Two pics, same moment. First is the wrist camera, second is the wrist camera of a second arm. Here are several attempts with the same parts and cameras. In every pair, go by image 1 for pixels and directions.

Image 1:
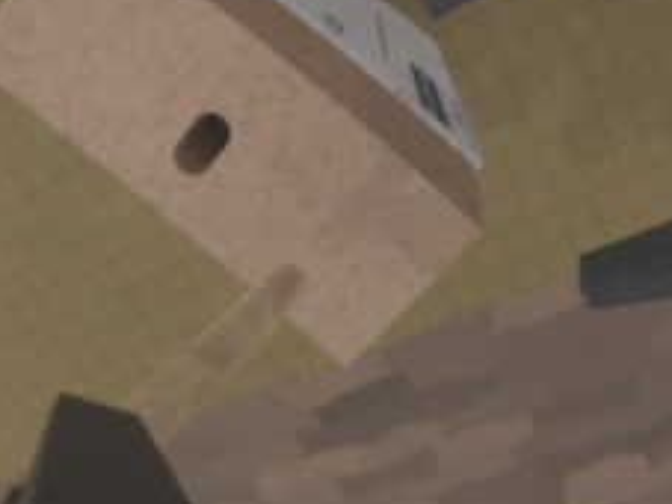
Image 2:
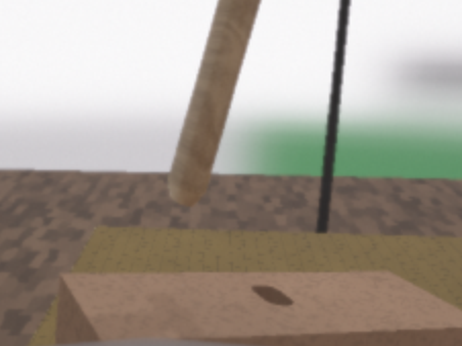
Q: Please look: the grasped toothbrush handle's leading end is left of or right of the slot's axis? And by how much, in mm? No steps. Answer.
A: Right, 21.6 mm
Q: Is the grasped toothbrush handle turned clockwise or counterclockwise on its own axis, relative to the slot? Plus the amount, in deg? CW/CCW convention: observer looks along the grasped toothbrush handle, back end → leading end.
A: Clockwise, 1°
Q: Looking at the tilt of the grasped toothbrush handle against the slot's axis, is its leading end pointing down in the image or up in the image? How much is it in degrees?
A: Down, 5°
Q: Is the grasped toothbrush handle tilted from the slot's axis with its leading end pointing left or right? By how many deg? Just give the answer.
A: Right, 8°
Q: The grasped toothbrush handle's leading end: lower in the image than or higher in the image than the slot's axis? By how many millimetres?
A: Lower, 16.6 mm
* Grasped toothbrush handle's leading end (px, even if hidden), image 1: (283,288)

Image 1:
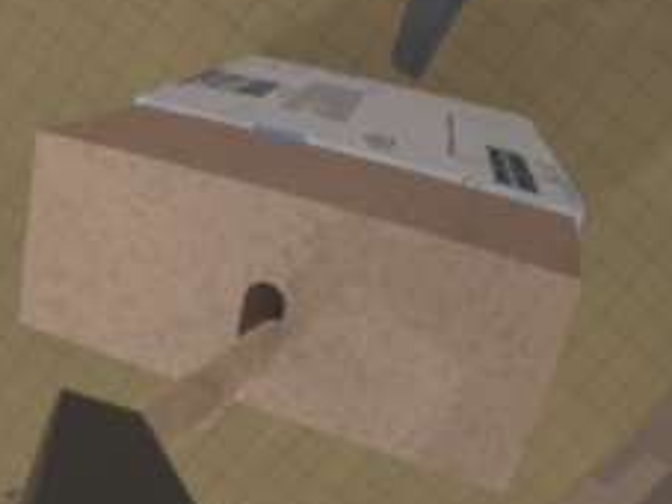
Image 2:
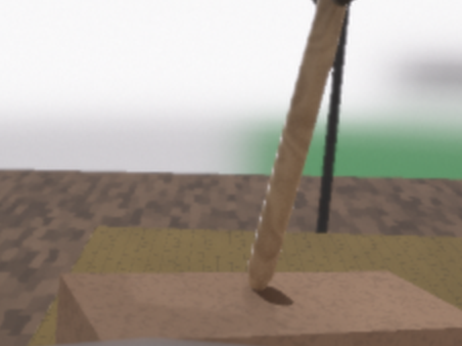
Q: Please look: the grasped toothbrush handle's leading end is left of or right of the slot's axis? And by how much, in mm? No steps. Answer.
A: Right, 2.4 mm
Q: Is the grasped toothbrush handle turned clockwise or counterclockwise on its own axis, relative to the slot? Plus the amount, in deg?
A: Clockwise, 29°
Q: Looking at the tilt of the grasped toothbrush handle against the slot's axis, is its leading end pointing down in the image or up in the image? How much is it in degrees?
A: Down, 9°
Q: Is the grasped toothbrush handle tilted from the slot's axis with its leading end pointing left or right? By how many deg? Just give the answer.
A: Left, 1°
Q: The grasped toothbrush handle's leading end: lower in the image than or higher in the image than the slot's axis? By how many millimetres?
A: Lower, 3.9 mm
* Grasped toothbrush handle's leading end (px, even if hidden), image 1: (267,346)

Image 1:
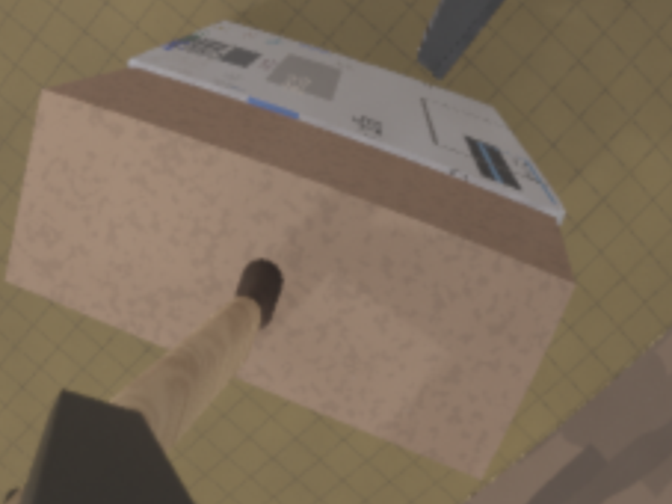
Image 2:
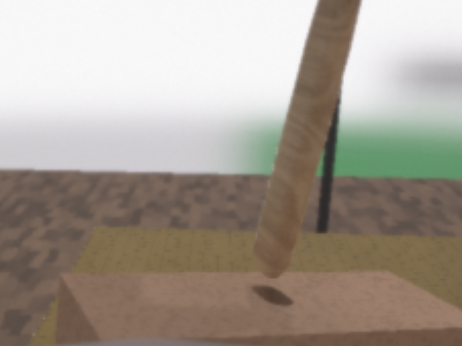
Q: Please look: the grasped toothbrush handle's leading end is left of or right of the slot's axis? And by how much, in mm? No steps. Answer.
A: Left, 1.1 mm
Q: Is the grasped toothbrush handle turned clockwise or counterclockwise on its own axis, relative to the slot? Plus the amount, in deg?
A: Counterclockwise, 2°
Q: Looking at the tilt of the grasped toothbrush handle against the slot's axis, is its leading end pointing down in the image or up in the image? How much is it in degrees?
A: Down, 7°
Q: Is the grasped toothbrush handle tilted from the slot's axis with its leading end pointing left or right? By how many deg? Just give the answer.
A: Left, 1°
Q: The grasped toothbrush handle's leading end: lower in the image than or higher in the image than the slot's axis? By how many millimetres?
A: Lower, 4.4 mm
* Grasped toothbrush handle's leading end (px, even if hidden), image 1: (242,326)

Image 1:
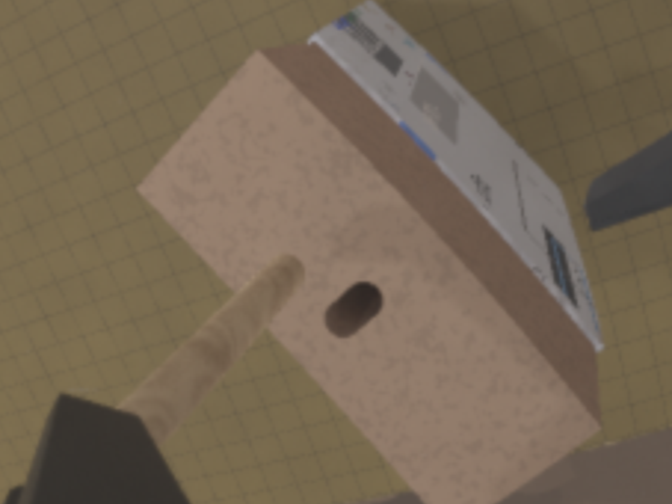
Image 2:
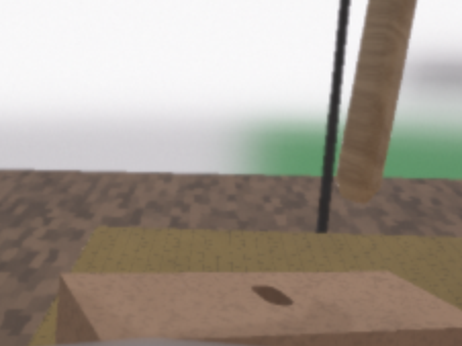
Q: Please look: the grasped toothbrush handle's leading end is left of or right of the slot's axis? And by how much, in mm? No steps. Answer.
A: Left, 8.3 mm
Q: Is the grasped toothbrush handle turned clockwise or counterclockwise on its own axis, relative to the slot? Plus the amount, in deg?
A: Counterclockwise, 1°
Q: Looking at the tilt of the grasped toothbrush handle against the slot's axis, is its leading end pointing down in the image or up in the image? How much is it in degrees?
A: Up, 2°
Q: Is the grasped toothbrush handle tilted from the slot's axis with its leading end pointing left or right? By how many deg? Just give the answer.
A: Left, 1°
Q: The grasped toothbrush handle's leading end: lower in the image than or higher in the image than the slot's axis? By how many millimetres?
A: Higher, 13.1 mm
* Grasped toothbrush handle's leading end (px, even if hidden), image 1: (280,277)

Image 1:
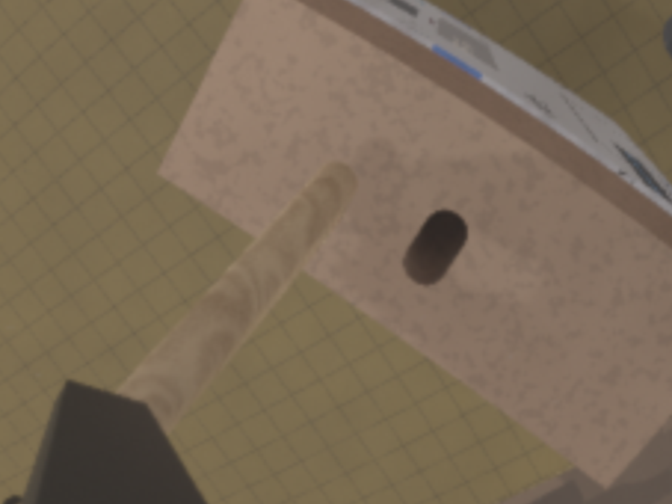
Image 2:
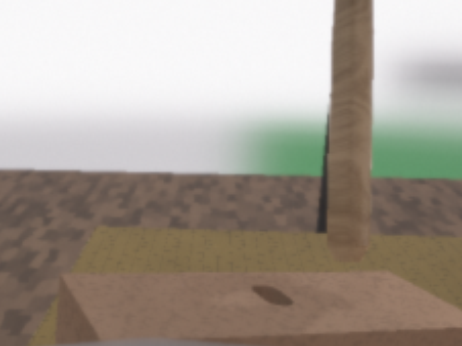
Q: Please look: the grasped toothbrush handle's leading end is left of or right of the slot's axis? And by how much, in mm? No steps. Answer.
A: Left, 15.6 mm
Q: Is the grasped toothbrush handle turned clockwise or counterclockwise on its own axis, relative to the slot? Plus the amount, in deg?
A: 0°
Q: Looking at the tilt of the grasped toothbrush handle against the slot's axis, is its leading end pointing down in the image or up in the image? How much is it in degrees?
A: Up, 16°
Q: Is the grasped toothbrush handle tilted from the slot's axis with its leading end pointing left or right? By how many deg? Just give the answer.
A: Right, 7°
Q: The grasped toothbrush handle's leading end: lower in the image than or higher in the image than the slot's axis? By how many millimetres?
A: Higher, 10.3 mm
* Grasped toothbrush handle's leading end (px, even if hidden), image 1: (338,185)

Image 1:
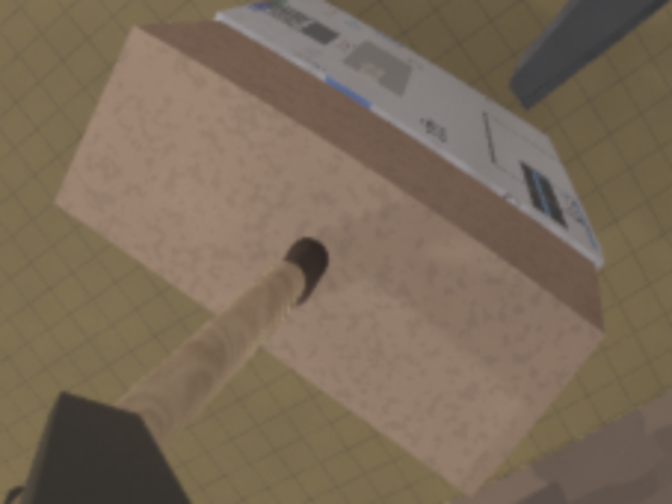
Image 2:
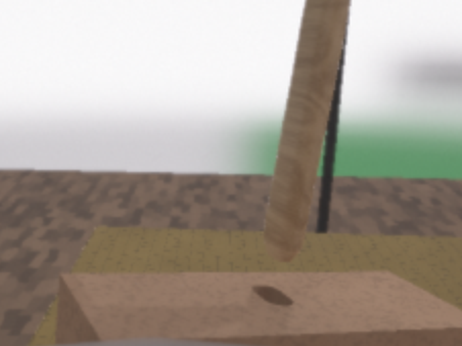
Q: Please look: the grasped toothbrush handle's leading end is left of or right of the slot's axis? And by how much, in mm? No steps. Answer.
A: 0.0 mm
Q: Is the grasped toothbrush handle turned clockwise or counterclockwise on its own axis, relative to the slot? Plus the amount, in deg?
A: 0°
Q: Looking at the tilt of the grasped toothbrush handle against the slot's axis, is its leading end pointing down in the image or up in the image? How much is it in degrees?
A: 0°
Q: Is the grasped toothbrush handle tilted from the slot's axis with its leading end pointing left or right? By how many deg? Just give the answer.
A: 0°
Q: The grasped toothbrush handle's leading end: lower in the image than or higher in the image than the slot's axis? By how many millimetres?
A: 0.0 mm
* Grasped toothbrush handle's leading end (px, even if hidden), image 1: (283,288)
